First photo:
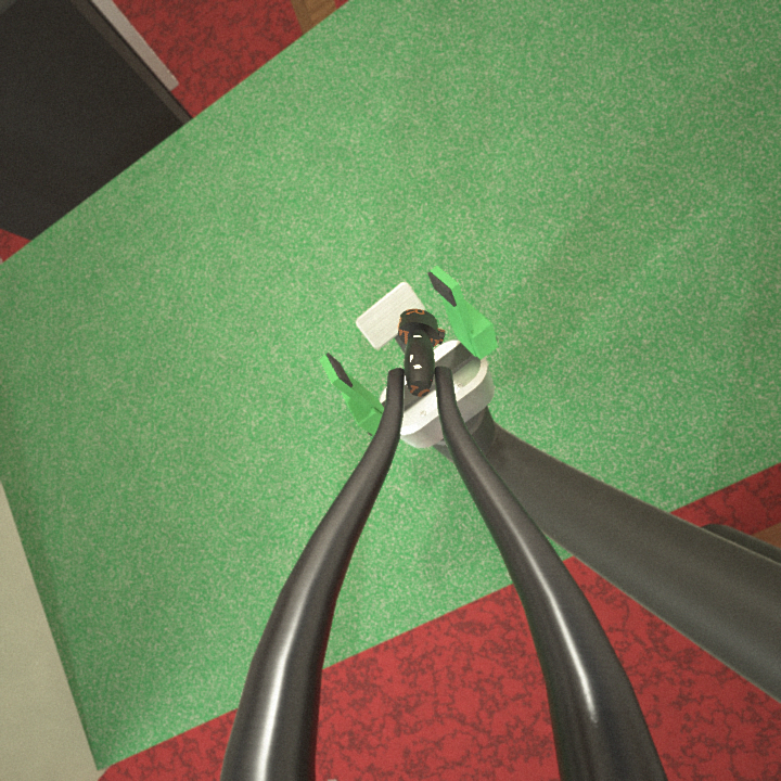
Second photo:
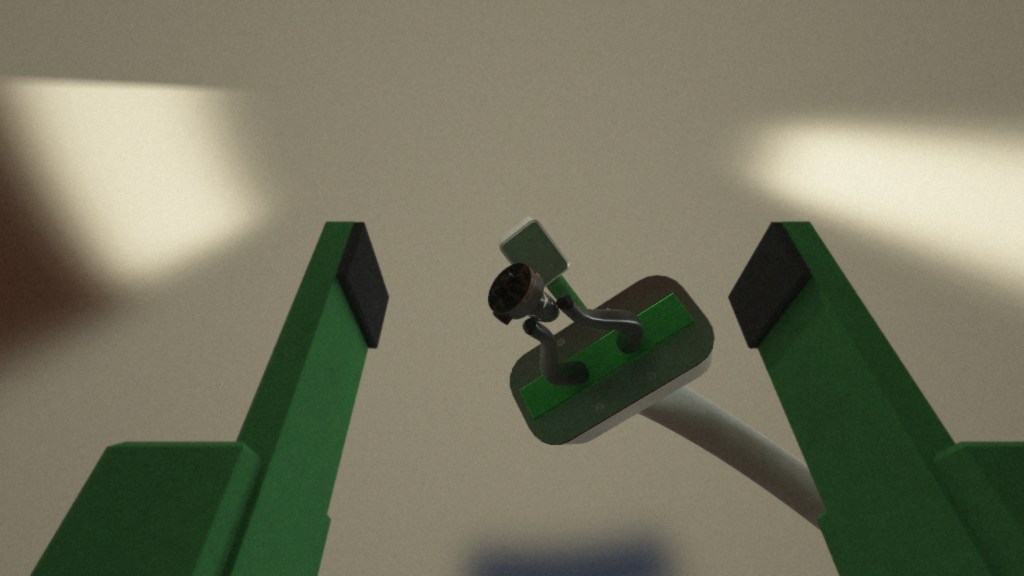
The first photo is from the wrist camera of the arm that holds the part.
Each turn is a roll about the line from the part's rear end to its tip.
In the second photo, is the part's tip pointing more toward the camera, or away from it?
toward
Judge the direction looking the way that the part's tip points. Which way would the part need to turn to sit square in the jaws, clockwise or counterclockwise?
counterclockwise
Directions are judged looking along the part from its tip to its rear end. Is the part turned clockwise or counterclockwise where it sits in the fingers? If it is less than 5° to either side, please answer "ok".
counterclockwise
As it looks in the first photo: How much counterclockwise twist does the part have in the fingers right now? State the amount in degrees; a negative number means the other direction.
-20.0
